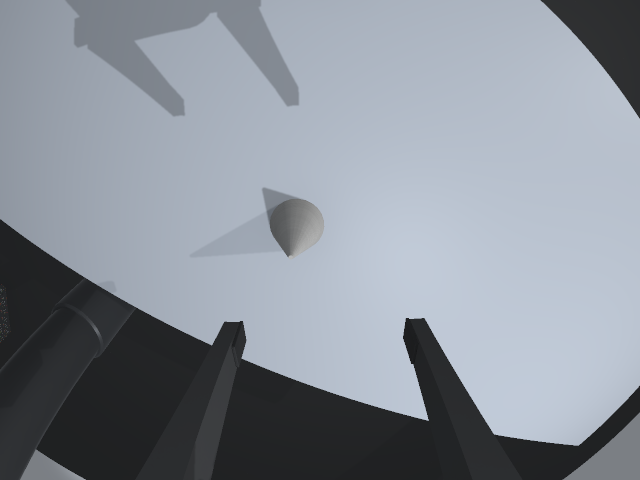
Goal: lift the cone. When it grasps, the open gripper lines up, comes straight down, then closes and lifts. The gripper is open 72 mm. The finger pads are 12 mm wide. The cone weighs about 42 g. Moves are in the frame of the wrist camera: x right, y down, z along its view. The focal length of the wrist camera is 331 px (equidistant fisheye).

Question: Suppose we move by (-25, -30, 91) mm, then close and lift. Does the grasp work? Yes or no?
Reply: No

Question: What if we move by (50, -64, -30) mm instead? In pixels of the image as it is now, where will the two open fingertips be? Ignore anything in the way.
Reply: (365, 175) and (536, 180)

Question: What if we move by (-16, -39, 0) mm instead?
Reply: (208, 243) and (369, 240)

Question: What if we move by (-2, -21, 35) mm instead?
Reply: (253, 275) and (385, 273)

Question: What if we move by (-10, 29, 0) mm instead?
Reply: (227, 386) and (379, 386)

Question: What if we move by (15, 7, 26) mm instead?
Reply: (284, 331) and (419, 326)

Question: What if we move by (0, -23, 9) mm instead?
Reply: (247, 279) and (400, 276)

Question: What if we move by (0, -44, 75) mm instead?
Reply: (269, 236) and (377, 233)

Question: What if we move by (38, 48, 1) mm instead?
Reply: (329, 423) and (468, 410)
